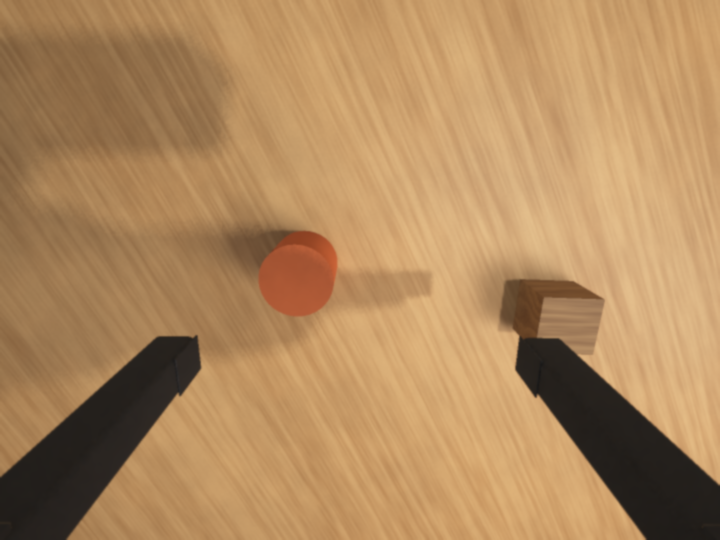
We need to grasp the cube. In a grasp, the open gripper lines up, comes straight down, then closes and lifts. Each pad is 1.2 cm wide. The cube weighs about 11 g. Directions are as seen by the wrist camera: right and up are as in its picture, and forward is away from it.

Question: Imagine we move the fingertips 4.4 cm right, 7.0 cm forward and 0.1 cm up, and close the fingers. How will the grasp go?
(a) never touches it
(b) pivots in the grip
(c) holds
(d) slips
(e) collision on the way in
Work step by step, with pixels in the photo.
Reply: Open fingertips: [348, 320] and [550, 321]
Their height above the table: 0.8 cm
Way in: a finger hits the cube at [569, 341].
Answer: e
